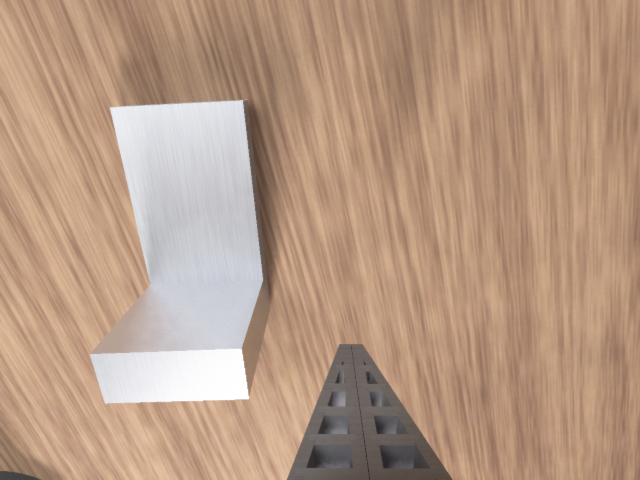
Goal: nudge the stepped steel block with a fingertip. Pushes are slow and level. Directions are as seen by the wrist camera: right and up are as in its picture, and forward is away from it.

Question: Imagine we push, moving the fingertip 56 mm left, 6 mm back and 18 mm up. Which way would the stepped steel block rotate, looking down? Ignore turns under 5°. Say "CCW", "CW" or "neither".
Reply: neither
